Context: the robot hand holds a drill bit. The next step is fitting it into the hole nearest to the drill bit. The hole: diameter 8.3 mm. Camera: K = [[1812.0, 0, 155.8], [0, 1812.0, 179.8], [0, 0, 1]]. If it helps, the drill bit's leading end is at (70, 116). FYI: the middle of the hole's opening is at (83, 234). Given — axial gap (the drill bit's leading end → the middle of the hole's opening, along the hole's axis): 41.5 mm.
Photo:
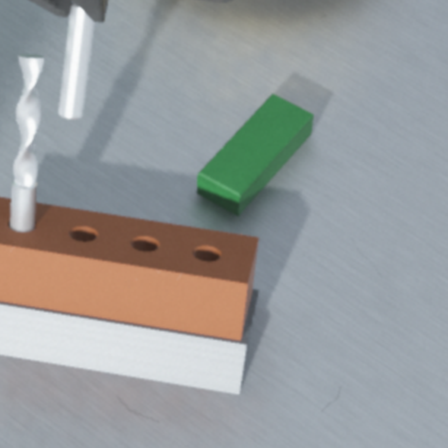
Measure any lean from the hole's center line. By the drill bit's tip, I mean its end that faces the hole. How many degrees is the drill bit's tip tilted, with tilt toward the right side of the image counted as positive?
-3°

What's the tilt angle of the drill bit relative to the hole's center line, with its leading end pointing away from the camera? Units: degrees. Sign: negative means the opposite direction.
-11

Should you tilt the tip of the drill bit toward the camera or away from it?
away
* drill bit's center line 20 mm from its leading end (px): (78, 53)
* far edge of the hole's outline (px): (83, 227)
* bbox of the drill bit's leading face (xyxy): [60, 113, 80, 119]
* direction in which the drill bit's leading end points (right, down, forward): [-0.13, 0.95, 0.30]
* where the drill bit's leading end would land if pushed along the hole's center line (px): (63, 232)
